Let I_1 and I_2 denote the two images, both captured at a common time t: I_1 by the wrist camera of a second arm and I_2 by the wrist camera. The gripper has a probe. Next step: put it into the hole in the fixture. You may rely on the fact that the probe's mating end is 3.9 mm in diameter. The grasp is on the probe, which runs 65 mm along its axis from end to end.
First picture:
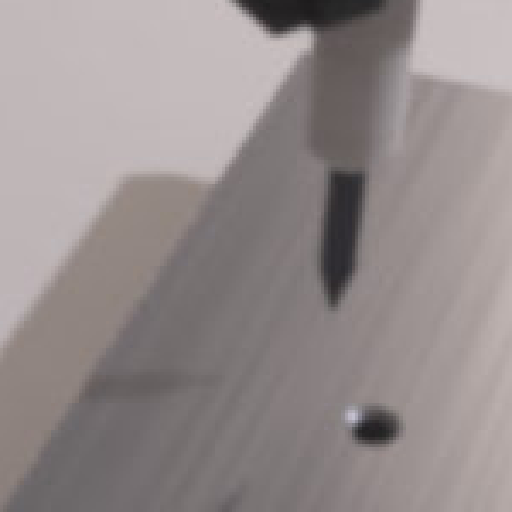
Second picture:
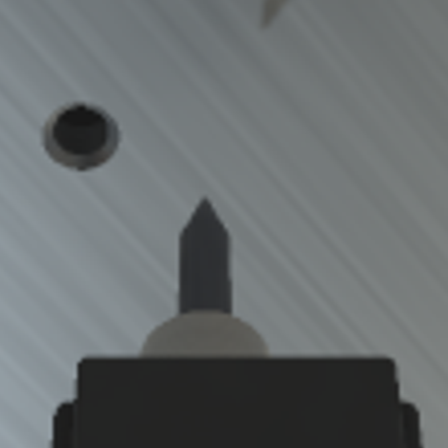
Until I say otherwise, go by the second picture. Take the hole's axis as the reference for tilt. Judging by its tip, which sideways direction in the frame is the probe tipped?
Right
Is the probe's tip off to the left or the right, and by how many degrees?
The right, 2.3°
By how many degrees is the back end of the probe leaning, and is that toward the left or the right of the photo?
2.3°, toward the left.
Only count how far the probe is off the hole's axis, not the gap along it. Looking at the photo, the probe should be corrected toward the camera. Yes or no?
Yes
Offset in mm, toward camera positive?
-0.9 mm
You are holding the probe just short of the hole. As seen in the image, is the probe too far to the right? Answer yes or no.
Yes
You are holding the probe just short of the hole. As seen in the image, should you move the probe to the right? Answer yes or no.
No
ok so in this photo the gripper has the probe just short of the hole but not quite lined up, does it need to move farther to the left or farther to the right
farther to the left
